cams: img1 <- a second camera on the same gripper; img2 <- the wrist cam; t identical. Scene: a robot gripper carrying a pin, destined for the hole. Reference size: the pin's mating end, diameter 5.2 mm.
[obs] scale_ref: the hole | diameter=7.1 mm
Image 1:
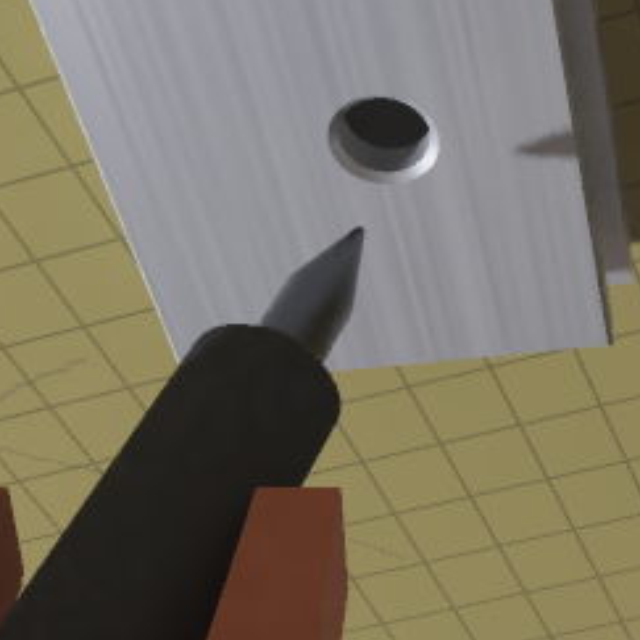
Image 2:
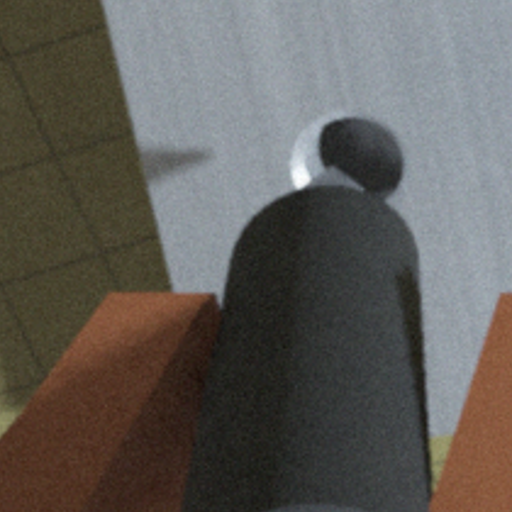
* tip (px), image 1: [360, 230]
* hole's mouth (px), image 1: [383, 140]
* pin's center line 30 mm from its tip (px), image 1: [167, 543]
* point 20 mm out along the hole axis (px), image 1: [351, 317]
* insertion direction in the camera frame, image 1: [-0.03, -0.61, 0.79]
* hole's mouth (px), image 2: [351, 166]
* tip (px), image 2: [331, 172]
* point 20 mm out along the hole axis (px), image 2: [256, 284]
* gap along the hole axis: 7.7 mm
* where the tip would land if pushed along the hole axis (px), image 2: [364, 133]
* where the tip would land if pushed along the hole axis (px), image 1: [372, 167]
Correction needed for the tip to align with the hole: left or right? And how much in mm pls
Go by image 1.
right, 0.5 mm
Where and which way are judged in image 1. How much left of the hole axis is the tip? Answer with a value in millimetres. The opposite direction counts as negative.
+0.5
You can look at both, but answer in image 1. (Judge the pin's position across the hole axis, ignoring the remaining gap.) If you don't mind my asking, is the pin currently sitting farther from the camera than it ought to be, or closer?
farther
